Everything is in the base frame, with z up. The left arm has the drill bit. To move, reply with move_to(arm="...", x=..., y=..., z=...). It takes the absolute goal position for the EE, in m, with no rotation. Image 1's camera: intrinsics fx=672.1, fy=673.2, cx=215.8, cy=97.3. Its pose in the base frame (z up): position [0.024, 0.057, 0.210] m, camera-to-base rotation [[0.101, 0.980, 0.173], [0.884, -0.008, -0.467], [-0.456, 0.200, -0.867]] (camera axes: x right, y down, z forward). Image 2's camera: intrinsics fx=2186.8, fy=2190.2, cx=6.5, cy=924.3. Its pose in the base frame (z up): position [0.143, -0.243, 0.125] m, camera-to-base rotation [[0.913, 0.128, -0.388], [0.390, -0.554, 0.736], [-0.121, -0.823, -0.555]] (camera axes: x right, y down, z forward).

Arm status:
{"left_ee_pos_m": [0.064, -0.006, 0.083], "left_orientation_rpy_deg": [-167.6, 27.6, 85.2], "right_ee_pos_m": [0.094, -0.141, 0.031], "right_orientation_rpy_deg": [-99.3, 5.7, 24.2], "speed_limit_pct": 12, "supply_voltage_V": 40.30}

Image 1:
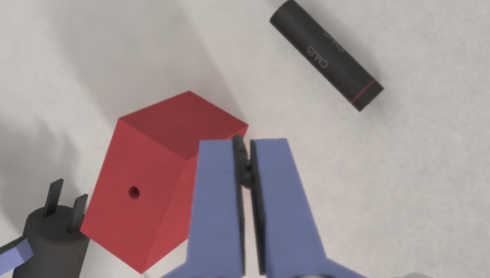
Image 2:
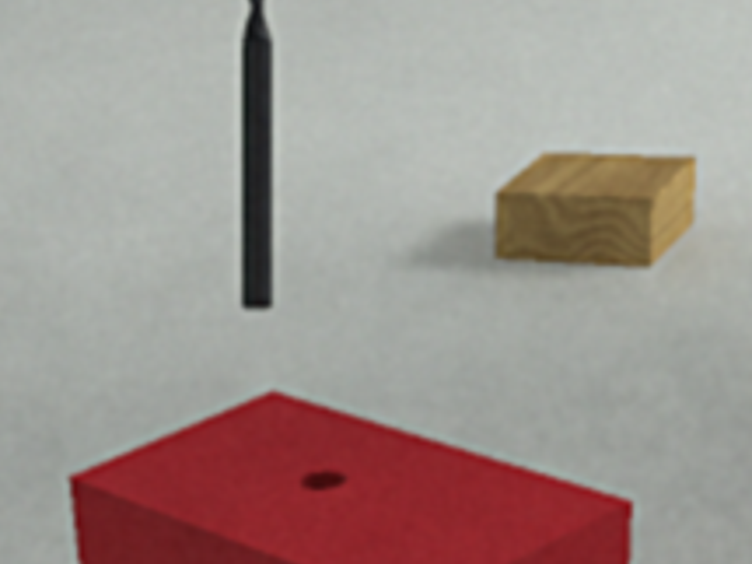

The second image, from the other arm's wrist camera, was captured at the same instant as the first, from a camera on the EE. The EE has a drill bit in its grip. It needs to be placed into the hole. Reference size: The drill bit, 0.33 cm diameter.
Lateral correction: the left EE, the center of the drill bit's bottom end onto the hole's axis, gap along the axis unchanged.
move_to(arm="left", x=0.082, y=-0.045, z=0.083)

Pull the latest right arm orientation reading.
[-99.3, 5.7, 24.2]

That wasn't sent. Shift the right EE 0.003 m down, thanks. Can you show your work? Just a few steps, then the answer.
Now at [0.094, -0.141, 0.031]
Move by [0.000, 0.000, -0.003]
x: 0.094 + 0.000 = 0.094
y: -0.141 + 0.000 = -0.141
z: 0.031 - 0.003 = 0.028
Final answer: move_to(arm="right", x=0.094, y=-0.141, z=0.028)
